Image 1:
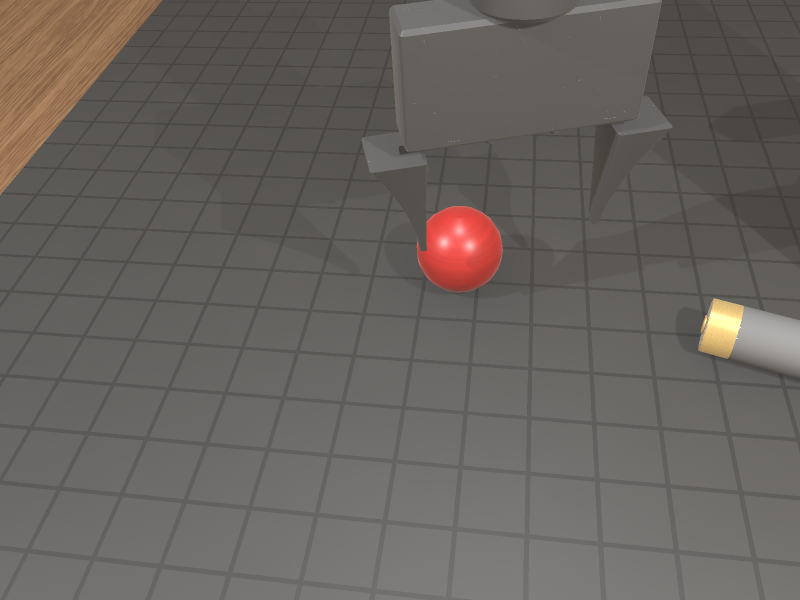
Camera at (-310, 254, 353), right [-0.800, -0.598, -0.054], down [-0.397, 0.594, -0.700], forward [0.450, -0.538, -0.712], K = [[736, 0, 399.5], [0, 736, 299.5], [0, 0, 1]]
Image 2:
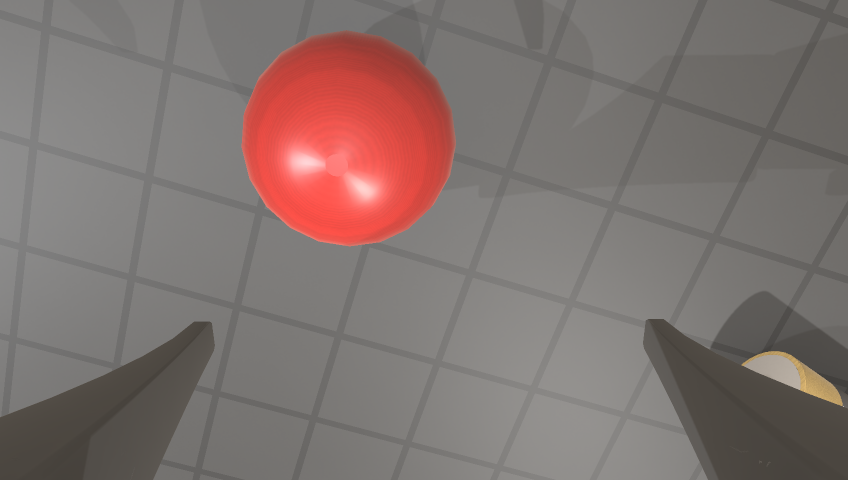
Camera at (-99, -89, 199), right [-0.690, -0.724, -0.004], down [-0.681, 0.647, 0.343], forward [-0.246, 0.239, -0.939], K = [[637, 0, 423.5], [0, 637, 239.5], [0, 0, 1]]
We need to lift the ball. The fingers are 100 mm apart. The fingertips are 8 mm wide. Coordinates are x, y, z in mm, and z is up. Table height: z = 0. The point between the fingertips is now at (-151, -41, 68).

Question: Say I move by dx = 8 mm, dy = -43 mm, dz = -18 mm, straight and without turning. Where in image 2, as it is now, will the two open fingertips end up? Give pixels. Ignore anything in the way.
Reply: (326, 165) and (744, 162)

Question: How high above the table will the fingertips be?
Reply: 50 mm

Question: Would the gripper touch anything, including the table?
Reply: Yes.

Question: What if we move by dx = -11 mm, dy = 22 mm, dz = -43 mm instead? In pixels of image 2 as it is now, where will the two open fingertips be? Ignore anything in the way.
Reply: (238, 334) and (563, 332)

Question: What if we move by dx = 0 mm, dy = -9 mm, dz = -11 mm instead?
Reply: (250, 290) and (658, 287)

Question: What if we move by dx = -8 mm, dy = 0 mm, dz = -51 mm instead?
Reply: (284, 272) and (607, 270)

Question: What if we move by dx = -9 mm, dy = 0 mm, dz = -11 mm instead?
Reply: (255, 337) and (652, 335)

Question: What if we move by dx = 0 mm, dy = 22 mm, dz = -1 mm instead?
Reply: (156, 387) and (568, 385)

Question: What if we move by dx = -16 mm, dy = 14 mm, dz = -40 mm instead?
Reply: (265, 331) and (597, 329)

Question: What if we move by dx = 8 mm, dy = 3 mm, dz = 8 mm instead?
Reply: (165, 336) and (625, 334)

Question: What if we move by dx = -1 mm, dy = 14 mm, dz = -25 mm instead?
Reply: (212, 323) and (575, 321)
